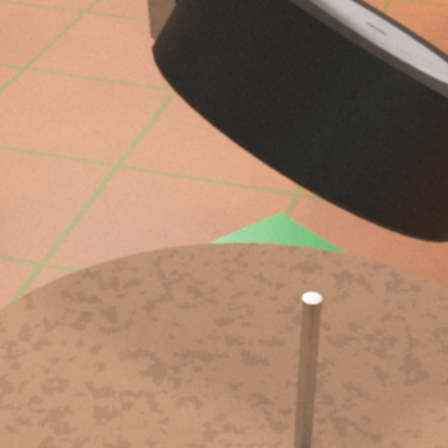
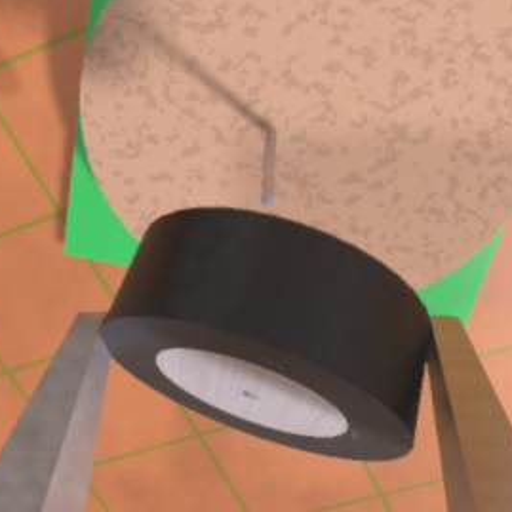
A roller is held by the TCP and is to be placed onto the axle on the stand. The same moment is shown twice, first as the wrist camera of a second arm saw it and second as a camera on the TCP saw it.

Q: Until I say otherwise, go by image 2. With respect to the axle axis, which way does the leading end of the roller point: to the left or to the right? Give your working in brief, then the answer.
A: Leading end at (281,286)
10 mm back along its center line: (265,340)
If it were straight, that would be at (280,326)
The difference has a component of 14.9 px to the left
At about 5.89 px/mm, that's 14.9 / 5.89 = 2.5 mm
Its rear end leans asin(2.5 / 10) = 14° that way, so its leading end points to the right
=> Right
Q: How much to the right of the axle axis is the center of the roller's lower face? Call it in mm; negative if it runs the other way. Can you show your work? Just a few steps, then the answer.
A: Leading end at (281,286), axle at (267,199)
Gap along the axis ≈ 26.6 mm
Pushed straight on, it lands at (282,204)
Its miss has a component of 15.4 px to the right
Scale that way ≈ 4.62 px/mm
Offset = 15.4 / 4.62 = 3.3 mm
=> 3.3
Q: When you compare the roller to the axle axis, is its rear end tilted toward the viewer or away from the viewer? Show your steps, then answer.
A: If it were straight, the roller would be seen about 40° from end-on
It's seen about 68° from end-on
Its rear end leans 68 - 40 = 28° away from the viewer, so its leading end points toward the viewer
=> Away
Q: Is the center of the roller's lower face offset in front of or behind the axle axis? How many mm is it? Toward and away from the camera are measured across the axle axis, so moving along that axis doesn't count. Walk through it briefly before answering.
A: Image 2: leading end at (281,286), axle at (267,199)
Image 1: leading end at (307,139), axle at (312,298)
Let g be the gap along the axis, d the offset away from image 2's camera, and s the offset to the right in image 2
s ≈ 3.3 mm
In image 2 it looks 15.3 mm out along the axis: 0.55 g + 0.84 d - 0.02 s = 15.3
In image 1 it looks 23.2 mm out along the axis: 0.82 g + 0.47 d + 0.34 s = 23.2
Solving: g = 26.3 mm, d = 1.1 mm
=> Behind, 1.1 mm
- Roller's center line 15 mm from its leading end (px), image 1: (361,53)
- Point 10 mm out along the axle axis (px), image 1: (315,244)
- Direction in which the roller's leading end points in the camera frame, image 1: [-0.51, 0.82, 0.27]
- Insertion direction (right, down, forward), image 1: [-0.04, 0.86, 0.51]
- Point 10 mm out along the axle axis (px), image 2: (266,227)
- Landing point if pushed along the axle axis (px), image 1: (299,287)
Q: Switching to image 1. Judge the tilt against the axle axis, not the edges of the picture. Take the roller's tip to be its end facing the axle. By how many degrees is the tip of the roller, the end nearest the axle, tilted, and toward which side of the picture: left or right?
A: 28° to the left
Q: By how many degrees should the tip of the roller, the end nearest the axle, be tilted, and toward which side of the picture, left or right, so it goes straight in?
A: 28° to the right
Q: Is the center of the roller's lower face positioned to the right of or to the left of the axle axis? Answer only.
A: Left
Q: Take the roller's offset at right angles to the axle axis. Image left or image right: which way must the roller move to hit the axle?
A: Image right
